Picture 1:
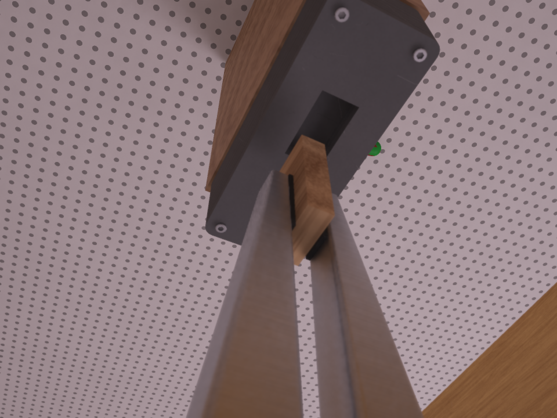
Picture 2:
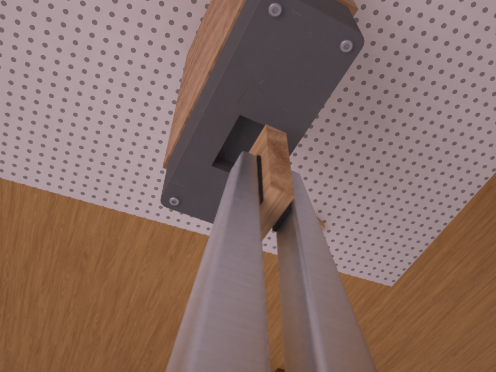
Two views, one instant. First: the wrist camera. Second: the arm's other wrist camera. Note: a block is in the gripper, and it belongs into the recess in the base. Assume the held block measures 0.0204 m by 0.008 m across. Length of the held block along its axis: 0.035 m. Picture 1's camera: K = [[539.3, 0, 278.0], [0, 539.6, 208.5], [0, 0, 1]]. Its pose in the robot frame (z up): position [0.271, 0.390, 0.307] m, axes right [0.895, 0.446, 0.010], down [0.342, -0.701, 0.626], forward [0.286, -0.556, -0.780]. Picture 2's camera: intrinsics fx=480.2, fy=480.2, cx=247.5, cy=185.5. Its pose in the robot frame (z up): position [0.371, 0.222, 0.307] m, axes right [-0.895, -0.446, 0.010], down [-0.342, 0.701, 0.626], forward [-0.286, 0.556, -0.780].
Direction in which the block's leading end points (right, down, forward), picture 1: [-0.01, -0.63, 0.78]
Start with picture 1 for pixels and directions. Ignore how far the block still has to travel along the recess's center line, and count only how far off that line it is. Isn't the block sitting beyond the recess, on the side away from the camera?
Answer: Yes
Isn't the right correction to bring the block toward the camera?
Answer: Yes
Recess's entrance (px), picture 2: (240, 147)
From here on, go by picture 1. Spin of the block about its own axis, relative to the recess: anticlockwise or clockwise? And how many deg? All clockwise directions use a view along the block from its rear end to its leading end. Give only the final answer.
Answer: 0°
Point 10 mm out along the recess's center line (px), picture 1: (323, 147)
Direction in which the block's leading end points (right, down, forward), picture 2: [-0.01, -0.63, 0.78]
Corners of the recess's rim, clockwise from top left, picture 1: (322, 90), (359, 107), (319, 167), (284, 153)
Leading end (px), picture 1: (297, 164)
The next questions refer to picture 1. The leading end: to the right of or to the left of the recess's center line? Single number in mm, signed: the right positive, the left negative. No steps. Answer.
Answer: -9
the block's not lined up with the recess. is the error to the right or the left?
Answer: to the left
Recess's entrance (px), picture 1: (320, 131)
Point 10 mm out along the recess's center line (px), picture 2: (240, 163)
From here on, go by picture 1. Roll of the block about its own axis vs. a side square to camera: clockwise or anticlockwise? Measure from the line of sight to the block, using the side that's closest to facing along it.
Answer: Clockwise
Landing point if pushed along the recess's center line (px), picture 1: (296, 146)
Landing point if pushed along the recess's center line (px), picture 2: (261, 134)
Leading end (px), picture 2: (262, 150)
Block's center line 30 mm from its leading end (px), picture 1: (301, 225)
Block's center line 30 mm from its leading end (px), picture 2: (265, 205)
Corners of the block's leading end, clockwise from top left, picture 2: (265, 124), (286, 133), (259, 174), (239, 167)
